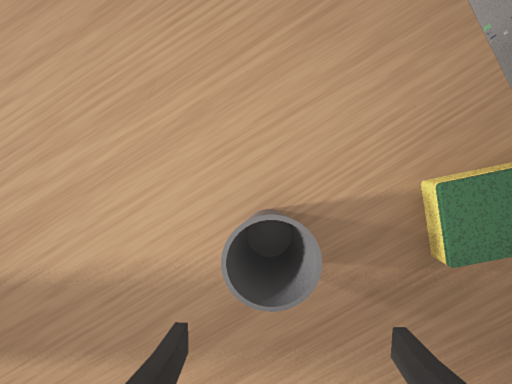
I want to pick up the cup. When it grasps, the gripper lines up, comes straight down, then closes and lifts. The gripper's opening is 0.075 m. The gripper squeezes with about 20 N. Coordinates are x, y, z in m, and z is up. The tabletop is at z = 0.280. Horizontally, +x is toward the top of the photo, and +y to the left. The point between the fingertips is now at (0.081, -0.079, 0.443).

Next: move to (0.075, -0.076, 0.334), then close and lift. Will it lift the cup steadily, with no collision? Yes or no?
Yes
